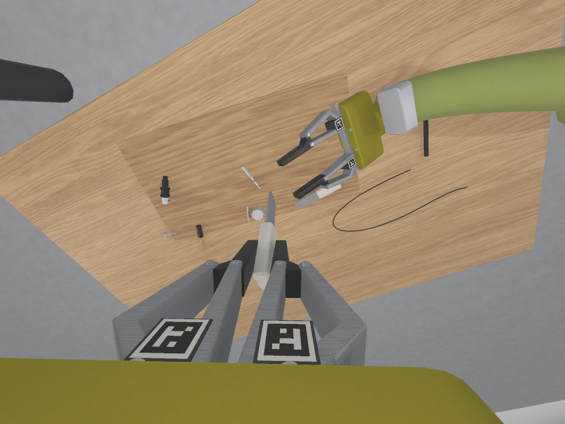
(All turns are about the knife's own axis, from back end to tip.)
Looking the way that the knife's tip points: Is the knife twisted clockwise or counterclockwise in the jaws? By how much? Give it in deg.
counterclockwise, 16°
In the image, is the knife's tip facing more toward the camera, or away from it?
away
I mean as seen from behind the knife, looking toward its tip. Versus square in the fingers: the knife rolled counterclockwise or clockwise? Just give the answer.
counterclockwise
